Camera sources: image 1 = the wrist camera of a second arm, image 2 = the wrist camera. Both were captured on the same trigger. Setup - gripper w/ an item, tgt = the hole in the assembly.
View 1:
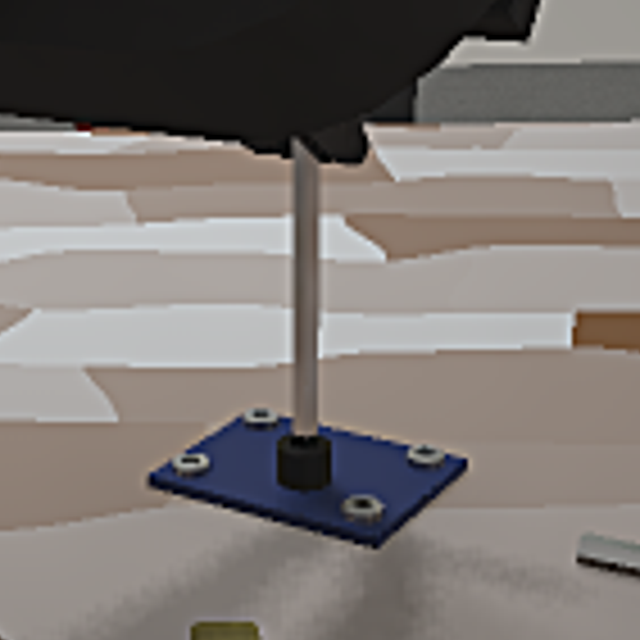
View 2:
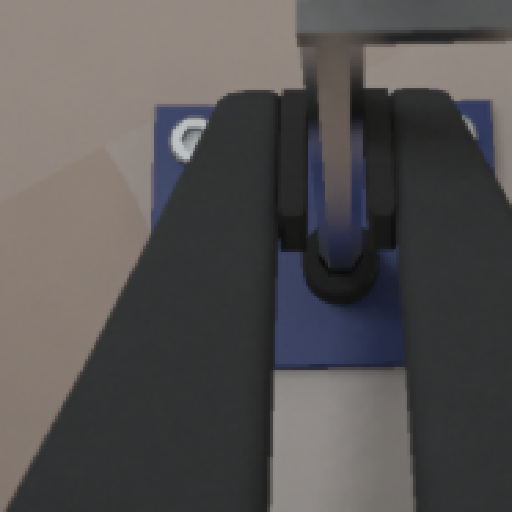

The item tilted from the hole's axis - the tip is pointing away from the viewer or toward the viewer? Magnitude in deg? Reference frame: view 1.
0 deg

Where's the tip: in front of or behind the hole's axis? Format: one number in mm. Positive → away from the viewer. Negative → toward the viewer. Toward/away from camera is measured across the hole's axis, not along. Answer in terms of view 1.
0

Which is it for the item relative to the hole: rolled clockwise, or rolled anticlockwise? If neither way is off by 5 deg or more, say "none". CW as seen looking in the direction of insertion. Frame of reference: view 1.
none
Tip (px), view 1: (304, 432)
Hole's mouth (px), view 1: (304, 442)
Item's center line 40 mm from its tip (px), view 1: (306, 201)
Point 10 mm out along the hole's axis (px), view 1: (304, 387)
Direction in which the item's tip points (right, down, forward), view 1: [0.04, 0.93, 0.37]
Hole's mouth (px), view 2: (340, 256)
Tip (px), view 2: (340, 253)
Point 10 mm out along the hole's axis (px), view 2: (339, 235)
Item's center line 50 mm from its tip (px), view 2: (335, 114)
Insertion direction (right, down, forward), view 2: [0.01, 0.46, 0.89]
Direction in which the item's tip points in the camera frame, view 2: [0.01, 0.46, 0.89]
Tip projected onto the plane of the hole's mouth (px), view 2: (340, 256)
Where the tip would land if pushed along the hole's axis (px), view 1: (304, 442)
